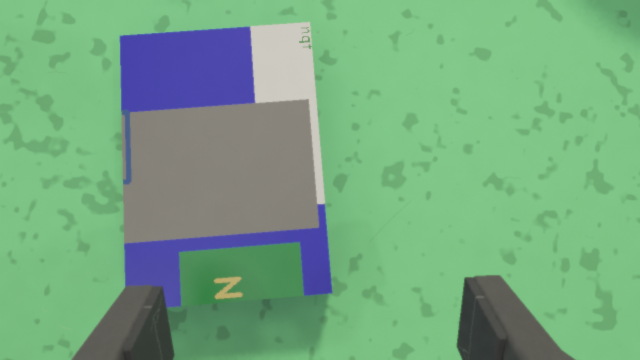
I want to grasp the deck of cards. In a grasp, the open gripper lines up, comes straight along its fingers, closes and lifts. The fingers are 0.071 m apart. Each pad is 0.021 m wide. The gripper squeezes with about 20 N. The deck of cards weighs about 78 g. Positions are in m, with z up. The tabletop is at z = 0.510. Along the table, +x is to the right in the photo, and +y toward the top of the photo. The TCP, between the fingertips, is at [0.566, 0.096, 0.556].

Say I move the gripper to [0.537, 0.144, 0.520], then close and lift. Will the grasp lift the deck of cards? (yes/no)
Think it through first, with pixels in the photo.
Open fingertips: [121, 153] and [333, 148]
Their height above the table: 0.010 m
Way in: clear.
The fingers overlap it by 0.015 m from their tips.
Width at the pads: 0.063 m
Once gripped, the pads press on it head-on.
Weight: about 78 g
Center of mass: [227, 164]
The pads can hold that.
Answer: yes

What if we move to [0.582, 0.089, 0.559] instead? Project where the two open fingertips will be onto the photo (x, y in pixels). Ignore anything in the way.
[233, 352] and [533, 343]

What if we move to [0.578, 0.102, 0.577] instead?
[199, 303] and [551, 292]

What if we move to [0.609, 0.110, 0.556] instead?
[346, 262] and [628, 254]
